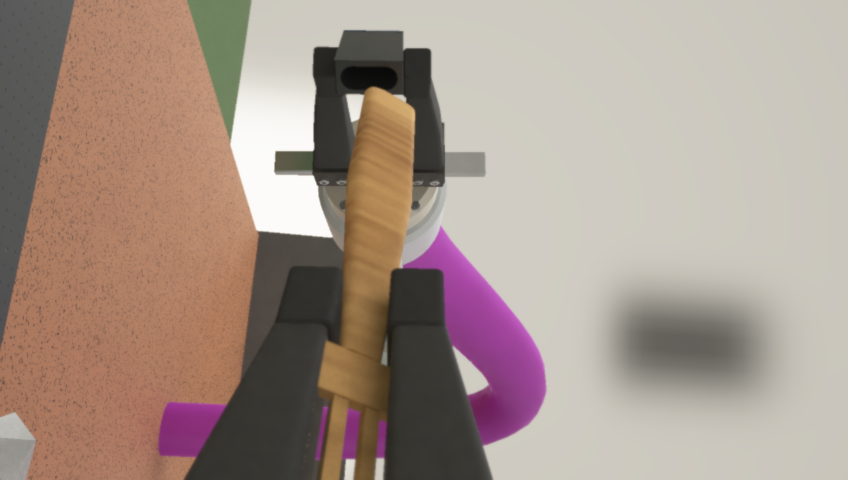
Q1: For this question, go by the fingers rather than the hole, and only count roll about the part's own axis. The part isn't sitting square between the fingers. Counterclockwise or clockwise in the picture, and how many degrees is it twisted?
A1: Clockwise, 29°

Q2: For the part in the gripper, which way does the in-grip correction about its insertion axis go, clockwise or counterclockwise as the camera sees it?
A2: counterclockwise

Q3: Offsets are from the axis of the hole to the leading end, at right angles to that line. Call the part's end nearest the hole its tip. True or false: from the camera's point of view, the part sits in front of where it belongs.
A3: False

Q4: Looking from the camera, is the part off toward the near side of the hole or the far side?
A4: Far side

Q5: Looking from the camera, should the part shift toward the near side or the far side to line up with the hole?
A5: Near side

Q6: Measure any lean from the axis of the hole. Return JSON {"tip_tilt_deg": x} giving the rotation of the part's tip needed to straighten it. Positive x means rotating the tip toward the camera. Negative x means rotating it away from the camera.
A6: {"tip_tilt_deg": -3}

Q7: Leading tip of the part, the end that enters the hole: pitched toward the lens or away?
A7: Toward the lens

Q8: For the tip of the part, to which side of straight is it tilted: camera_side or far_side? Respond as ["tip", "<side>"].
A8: ["tip", "camera_side"]

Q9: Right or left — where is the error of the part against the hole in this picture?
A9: Right

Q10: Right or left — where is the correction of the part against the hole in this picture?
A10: Left

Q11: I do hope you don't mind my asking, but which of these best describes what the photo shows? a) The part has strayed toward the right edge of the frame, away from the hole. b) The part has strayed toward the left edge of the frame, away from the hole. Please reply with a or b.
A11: a

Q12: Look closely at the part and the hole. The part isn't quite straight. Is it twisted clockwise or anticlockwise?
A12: clockwise

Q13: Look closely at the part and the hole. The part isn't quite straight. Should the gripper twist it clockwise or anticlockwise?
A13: anticlockwise
